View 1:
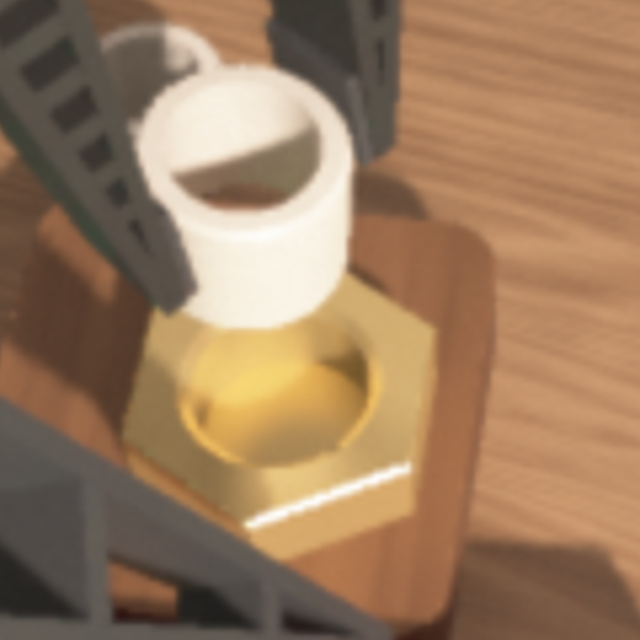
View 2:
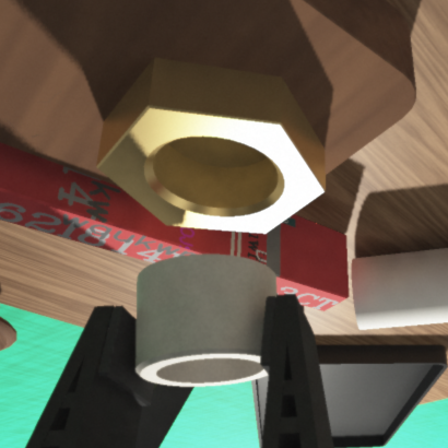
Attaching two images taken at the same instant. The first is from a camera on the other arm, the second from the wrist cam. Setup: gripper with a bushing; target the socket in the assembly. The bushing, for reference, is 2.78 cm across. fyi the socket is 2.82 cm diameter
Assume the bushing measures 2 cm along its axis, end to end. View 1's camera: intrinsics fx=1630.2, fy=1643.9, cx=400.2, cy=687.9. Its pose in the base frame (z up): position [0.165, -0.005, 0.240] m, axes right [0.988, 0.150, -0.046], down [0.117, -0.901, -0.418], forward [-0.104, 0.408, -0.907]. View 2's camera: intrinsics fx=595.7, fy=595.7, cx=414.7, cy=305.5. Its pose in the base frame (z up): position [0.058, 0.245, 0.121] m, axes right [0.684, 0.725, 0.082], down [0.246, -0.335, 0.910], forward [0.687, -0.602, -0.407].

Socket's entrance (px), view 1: [278, 380]
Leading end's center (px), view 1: [247, 243]
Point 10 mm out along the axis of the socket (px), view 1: [271, 340]
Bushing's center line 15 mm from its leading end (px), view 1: [243, 171]
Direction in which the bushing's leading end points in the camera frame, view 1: [-0.06, 0.38, 0.93]
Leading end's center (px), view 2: [209, 281]
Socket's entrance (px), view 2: [217, 180]
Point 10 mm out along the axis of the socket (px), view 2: [214, 216]
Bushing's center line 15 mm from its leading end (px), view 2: [211, 349]
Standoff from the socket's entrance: 28.1 mm
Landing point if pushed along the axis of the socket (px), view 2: [216, 172]
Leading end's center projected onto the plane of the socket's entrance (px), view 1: [271, 365]
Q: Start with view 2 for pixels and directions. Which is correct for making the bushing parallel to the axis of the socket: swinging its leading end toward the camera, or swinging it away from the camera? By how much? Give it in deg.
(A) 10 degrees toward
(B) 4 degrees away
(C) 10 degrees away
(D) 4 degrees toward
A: B
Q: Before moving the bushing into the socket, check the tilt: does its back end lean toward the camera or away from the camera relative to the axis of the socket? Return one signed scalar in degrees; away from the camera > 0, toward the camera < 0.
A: 4
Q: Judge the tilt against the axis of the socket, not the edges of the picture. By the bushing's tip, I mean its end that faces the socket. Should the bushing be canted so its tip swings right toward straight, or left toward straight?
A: Right
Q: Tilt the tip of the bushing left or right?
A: Right
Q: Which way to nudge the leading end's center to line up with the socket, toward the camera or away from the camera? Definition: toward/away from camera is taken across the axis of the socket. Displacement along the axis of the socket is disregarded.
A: Away
